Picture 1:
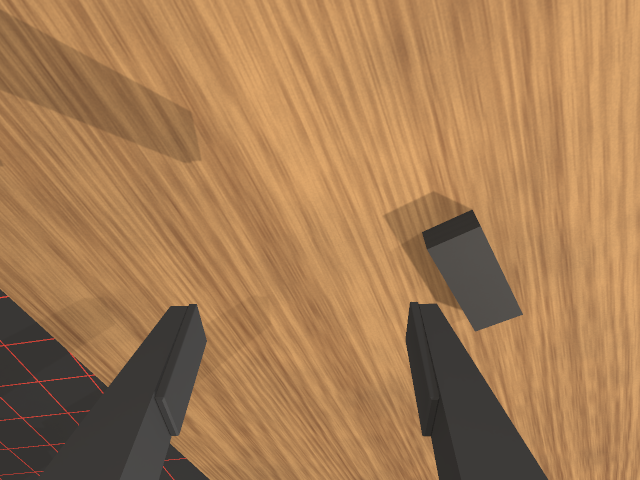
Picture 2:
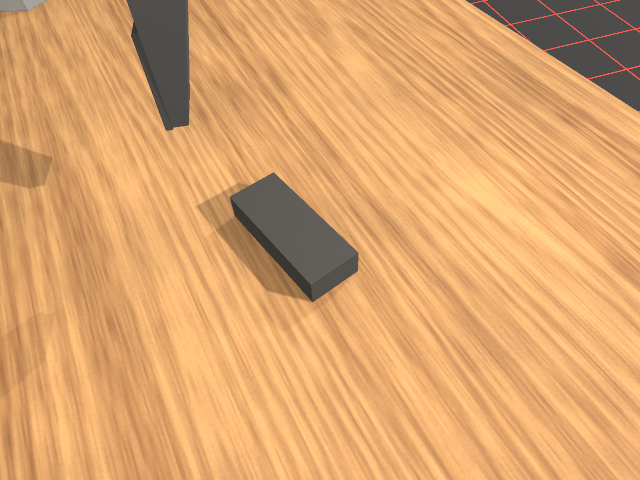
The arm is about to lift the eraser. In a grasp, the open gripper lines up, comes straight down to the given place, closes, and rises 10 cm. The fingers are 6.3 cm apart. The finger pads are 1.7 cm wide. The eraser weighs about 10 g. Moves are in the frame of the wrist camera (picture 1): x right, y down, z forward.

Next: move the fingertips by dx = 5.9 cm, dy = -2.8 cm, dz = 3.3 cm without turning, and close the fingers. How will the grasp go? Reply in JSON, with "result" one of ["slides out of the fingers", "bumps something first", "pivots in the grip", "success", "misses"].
{"result": "success"}
